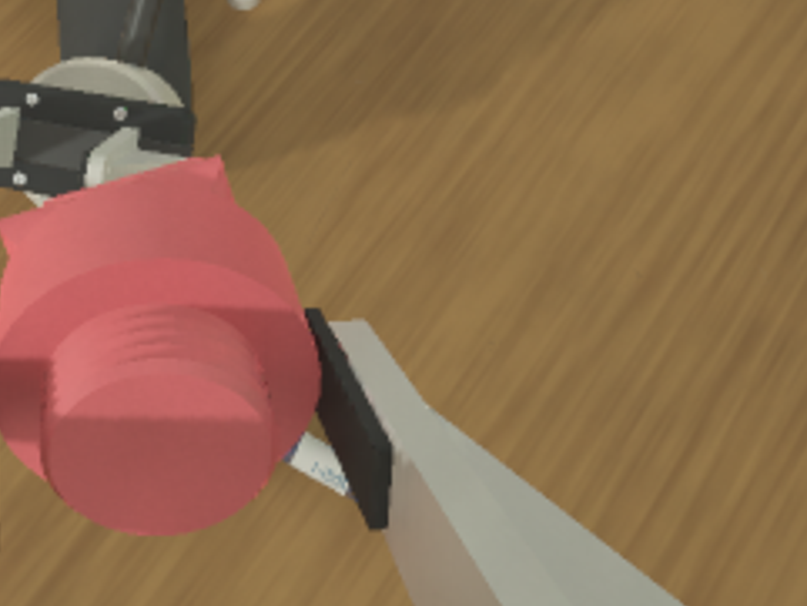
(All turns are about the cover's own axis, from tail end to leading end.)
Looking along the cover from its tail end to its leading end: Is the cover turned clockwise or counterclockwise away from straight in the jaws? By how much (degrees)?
Counterclockwise, 16 degrees

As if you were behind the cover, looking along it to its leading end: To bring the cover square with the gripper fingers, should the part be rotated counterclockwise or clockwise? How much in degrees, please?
Clockwise, 16 degrees

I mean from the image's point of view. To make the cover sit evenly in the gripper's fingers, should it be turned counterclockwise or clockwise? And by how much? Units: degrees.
Clockwise, 16 degrees
